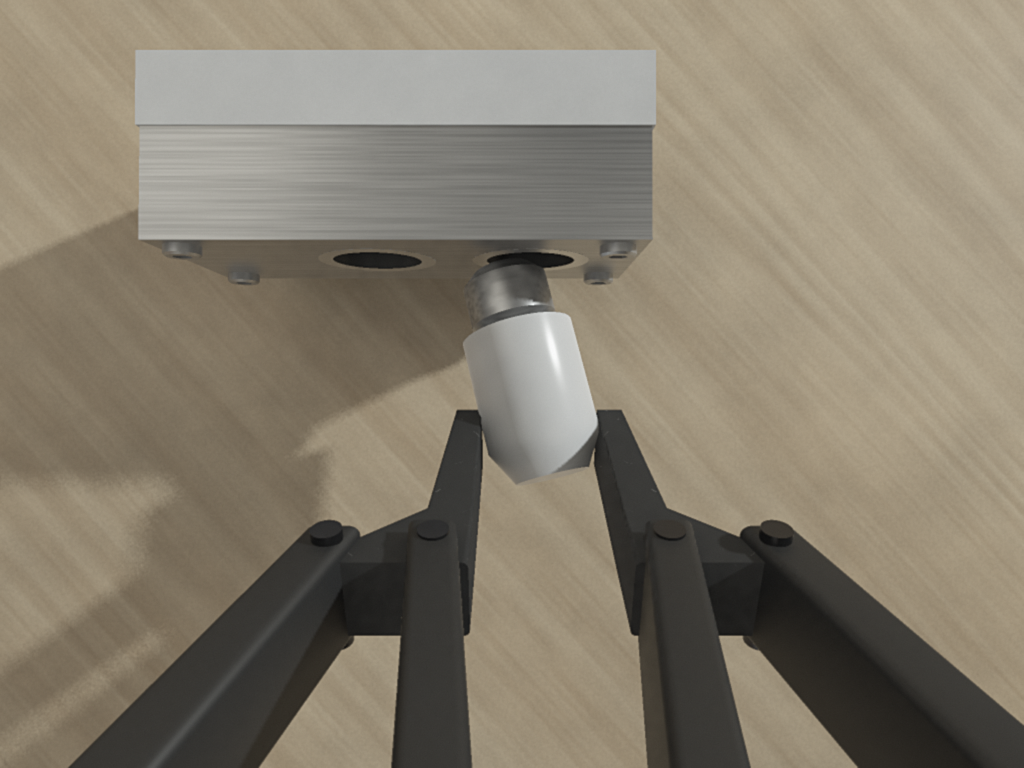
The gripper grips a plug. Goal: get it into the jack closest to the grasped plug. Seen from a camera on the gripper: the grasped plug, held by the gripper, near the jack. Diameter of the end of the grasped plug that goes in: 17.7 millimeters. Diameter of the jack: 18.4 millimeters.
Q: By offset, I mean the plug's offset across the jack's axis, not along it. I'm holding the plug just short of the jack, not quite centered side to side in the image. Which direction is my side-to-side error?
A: Leftward.
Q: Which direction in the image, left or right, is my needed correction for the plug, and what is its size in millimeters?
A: Right, 6.0 mm
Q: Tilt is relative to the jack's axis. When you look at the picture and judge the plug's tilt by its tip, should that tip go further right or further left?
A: The tip should go further right.
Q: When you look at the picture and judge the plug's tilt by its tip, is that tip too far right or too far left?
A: The tip is too far left.
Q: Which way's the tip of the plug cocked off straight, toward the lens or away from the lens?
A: Away
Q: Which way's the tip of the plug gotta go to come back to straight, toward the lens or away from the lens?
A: Toward
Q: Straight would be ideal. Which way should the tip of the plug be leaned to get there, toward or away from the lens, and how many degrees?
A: Toward the lens, 11°
